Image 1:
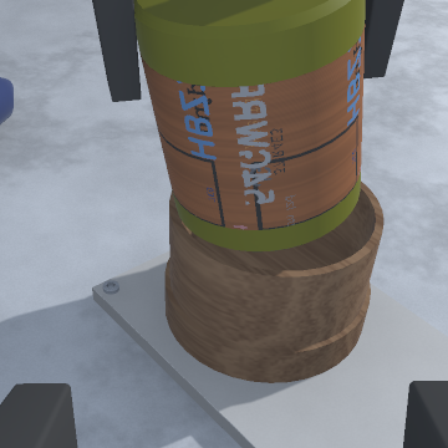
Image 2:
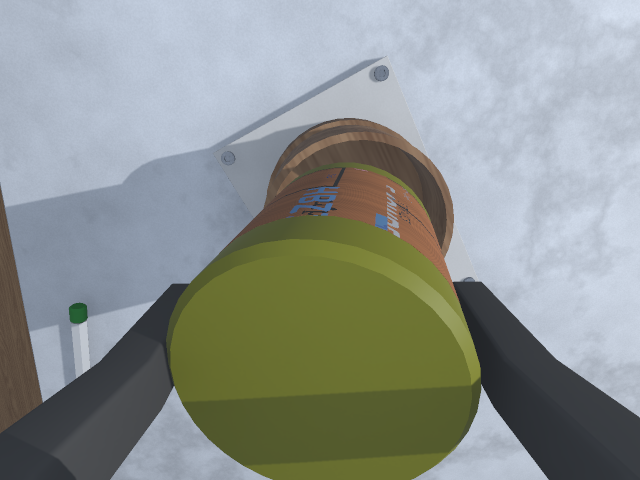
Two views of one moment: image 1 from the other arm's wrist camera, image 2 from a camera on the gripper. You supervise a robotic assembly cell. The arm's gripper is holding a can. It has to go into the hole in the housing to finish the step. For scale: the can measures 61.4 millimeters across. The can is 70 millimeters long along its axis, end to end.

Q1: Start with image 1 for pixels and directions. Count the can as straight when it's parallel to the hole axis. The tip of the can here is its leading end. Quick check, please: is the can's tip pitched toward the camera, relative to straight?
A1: No
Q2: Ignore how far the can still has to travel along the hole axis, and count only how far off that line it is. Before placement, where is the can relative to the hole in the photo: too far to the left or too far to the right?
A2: It's too far to the left.
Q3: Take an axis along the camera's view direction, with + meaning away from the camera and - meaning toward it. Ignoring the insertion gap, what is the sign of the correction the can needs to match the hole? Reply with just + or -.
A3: +
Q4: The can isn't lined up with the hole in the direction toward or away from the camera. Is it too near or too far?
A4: Too near
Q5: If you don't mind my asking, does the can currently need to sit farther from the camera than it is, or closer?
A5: farther
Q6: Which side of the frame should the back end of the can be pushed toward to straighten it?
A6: Right
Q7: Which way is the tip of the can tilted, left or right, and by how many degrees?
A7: Right, 10 degrees
